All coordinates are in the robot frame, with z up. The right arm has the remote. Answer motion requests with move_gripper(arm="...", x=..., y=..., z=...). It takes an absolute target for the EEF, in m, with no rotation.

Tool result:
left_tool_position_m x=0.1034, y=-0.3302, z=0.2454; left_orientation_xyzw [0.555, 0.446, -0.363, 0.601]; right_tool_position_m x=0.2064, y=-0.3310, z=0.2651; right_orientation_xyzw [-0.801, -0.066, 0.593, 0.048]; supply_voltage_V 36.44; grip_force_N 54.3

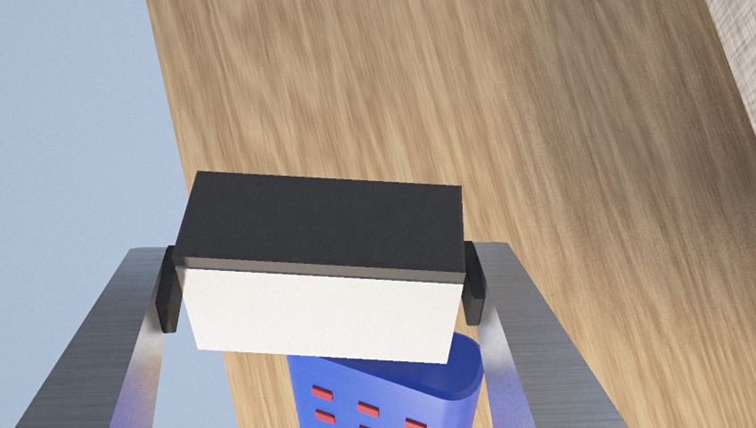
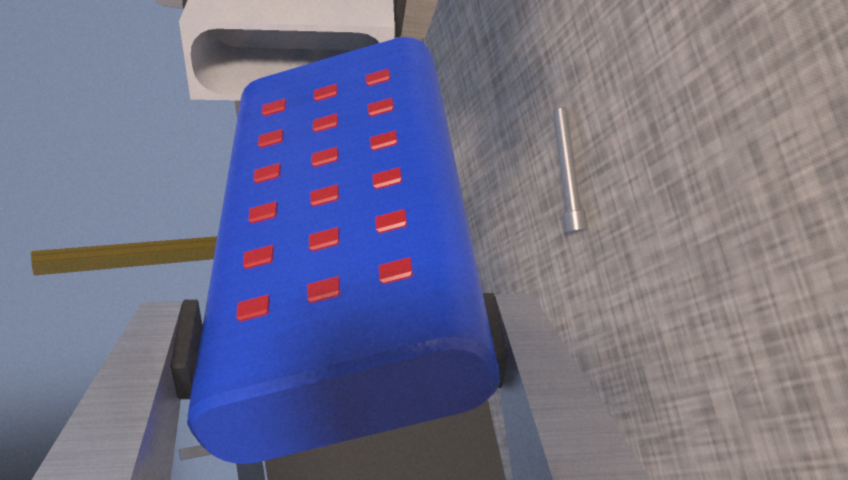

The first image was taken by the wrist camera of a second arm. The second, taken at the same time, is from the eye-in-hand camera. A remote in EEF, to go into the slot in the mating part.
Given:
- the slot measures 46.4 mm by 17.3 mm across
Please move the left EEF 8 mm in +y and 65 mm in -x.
move_gripper(arm="left", x=0.0384, y=-0.3222, z=0.2454)
